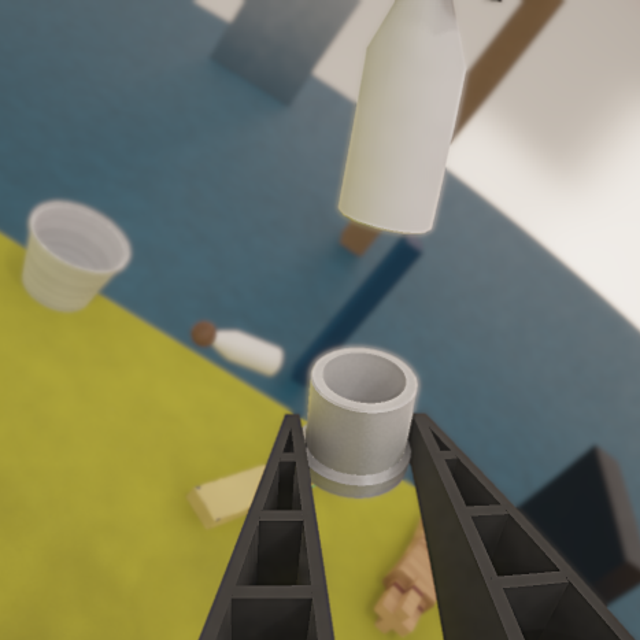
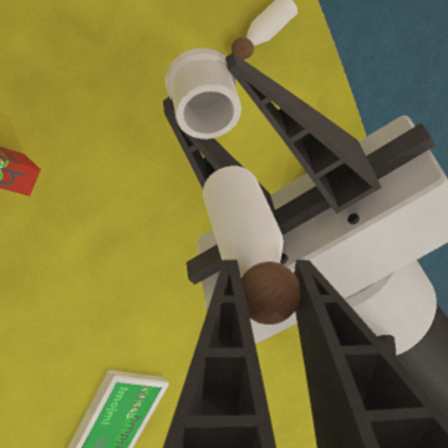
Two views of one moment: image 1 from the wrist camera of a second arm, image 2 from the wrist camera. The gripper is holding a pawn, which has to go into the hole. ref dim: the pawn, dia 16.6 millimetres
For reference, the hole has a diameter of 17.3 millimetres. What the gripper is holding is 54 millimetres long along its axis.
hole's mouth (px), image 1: [364, 376]
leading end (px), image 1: [384, 219]
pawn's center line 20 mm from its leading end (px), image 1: [407, 105]
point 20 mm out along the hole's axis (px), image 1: [375, 290]
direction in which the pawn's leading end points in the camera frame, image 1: [-0.13, 0.87, 0.48]
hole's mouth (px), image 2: [208, 112]
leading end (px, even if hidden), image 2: [230, 190]
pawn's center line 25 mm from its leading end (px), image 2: [249, 239]
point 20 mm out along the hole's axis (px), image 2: [217, 149]
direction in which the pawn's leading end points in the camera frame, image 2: [-0.11, -0.57, 0.81]
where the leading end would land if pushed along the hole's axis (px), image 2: [212, 120]
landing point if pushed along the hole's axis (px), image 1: [363, 386]
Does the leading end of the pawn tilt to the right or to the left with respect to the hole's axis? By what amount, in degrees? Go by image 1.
5.6° left
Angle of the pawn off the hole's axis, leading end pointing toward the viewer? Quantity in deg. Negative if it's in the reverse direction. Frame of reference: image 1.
8.5
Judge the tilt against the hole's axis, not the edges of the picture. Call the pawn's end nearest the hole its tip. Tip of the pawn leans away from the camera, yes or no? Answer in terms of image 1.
No
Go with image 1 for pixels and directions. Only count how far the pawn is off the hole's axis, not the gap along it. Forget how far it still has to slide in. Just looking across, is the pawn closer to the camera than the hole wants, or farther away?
closer
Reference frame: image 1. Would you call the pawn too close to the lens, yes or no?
Yes
